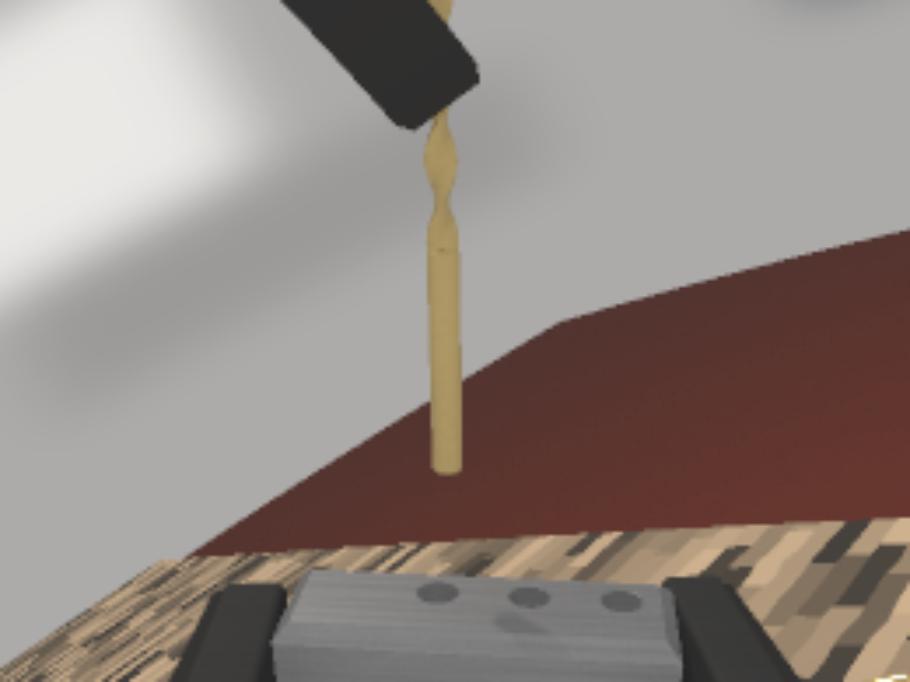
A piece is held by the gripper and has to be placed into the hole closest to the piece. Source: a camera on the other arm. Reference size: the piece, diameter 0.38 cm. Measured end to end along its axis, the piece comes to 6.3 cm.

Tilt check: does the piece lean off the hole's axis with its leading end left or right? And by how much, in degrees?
0.0 deg

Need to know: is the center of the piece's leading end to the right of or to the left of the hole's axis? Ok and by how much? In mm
1.6 mm right

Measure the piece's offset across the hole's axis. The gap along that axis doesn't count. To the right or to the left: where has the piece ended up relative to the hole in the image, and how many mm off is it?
To the right, 1.6 mm

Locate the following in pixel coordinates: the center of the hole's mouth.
(438, 592)

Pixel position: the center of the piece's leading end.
(447, 469)

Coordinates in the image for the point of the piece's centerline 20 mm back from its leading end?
(444, 316)

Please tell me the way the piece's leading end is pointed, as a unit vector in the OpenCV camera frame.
[0.03, 0.85, 0.52]

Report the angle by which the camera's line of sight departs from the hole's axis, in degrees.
58.7

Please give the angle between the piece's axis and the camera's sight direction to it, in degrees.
65.9

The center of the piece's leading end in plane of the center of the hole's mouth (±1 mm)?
no

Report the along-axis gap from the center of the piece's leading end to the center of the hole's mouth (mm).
17.7

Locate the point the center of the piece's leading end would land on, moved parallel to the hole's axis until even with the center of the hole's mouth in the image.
(449, 589)
